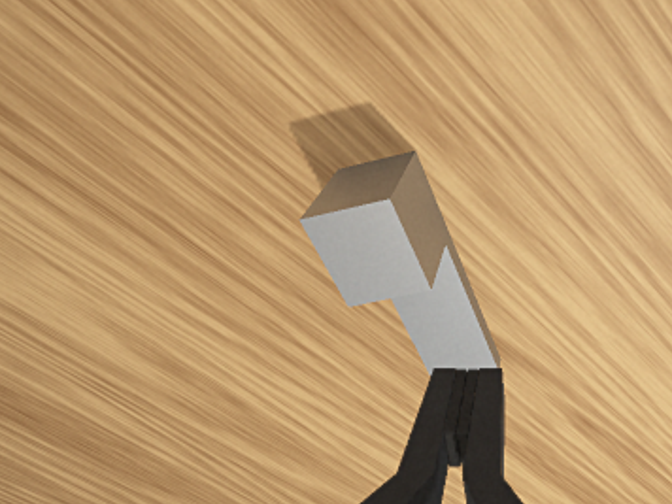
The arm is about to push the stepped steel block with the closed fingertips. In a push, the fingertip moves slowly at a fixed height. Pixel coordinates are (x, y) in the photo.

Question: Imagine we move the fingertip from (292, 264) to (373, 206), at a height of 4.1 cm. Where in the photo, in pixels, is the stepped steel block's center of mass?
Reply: (403, 257)

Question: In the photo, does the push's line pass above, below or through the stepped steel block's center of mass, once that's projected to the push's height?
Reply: Above it

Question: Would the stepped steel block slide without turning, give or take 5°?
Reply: No
